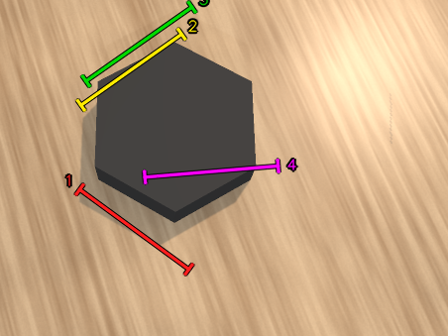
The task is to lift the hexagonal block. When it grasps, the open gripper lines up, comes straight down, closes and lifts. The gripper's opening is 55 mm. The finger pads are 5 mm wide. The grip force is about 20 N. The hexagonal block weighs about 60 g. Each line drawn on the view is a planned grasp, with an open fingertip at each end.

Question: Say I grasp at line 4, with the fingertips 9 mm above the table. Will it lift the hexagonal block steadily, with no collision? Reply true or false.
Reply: false
